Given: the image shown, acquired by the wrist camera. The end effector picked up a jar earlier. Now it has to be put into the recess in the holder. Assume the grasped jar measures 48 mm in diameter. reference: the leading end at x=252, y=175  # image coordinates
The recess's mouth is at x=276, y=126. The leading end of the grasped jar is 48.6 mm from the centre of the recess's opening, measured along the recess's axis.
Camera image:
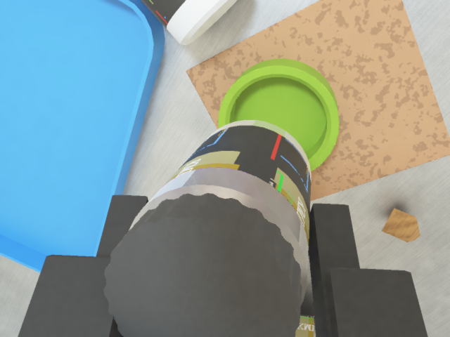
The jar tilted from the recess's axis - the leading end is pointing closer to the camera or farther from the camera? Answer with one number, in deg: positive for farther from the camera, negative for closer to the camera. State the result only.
5
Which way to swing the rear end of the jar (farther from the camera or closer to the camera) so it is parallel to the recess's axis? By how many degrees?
5° farther
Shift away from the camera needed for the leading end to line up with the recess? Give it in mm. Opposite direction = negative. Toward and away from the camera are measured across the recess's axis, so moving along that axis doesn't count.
-5.4
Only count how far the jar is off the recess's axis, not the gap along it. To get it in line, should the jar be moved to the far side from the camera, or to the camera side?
To the camera side, 5.4 mm.
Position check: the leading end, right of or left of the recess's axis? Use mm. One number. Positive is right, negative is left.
-4.1
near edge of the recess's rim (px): x=291, y=80
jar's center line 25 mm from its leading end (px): x=241, y=200
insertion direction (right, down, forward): [0.21, -0.43, 0.88]
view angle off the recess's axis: 20°
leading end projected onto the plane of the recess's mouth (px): x=266, y=133
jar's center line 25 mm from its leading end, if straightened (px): x=241, y=206
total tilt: 6°
